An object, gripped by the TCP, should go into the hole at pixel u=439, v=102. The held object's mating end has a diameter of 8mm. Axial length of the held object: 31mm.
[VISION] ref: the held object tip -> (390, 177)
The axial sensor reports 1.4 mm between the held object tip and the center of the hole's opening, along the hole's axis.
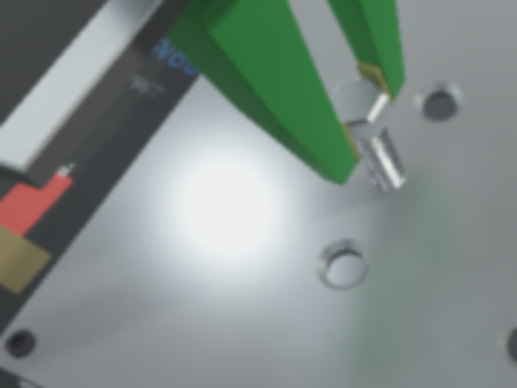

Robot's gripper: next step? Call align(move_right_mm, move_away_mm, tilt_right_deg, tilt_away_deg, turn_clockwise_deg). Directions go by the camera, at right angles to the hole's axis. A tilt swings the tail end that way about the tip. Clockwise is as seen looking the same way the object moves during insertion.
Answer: align(15.5, 18.8, 6, -5, 0)
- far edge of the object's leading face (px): (387, 164)
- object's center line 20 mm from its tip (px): (367, 129)
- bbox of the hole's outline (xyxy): [421, 87, 456, 117]
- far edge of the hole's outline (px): (435, 87)
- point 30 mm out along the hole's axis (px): (426, 30)
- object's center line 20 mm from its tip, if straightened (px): (378, 134)
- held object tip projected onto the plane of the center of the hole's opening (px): (391, 180)
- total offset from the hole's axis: 24.4 mm
